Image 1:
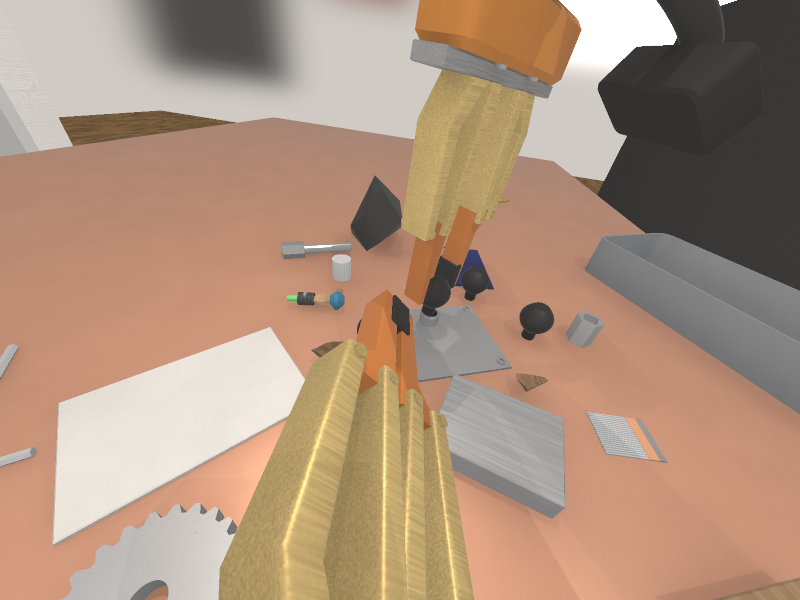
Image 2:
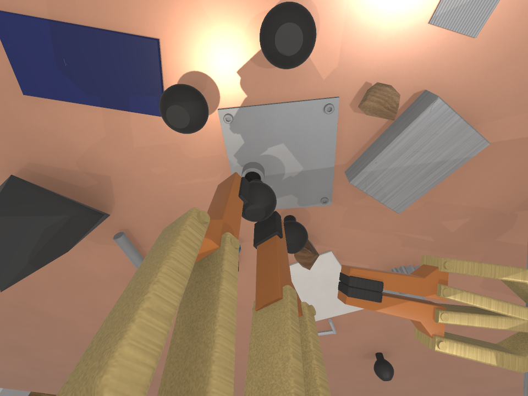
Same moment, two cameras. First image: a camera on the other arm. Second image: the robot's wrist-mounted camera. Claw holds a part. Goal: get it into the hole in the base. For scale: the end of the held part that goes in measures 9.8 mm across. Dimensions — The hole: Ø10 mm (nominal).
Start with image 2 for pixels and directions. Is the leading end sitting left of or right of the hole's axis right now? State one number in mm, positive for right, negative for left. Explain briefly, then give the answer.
Leading end at x=256, y=185, hole at x=252, y=178
Gap along the axis ≈ 2.9 mm
Pushed straight in, it lands at x=256, y=182
Its miss has a component of 4.4 px right
Scale that way ≈ 1.53 px/mm
Offset = 4.4 / 1.53 = 2.9 mm
Answer: 2.9
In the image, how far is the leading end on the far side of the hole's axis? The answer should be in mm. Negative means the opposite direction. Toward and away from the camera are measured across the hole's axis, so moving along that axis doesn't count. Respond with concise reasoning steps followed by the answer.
Image 2: leading end at x=256, y=185, hole at x=252, y=178
Image 1: leading end at x=427, y=311, hole at x=430, y=312
Let g be the gap along the axis, d the offset away from image 2's camera, and s the offset to the right in image 2
s ≈ 2.9 mm
In image 2 it looks 4.0 mm out along the axis: 0.54 g + 0.84 d - 0.01 s = 4.0
In image 1 it looks 0.2 mm out along the axis: 0.79 g - 0.15 d - 0.59 s = 0.2
Solving: g = 3.0 mm, d = 2.9 mm
Answer: 2.9
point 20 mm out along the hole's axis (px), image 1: x=435, y=291
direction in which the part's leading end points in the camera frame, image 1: [-0.18, 0.77, 0.61]
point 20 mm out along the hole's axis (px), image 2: x=250, y=197
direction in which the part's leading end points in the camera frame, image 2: [-0.01, -0.55, 0.84]
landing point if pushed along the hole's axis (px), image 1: x=427, y=314
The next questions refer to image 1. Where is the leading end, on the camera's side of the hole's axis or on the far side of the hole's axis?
camera's side
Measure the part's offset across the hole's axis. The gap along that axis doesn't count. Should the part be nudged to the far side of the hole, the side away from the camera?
Yes
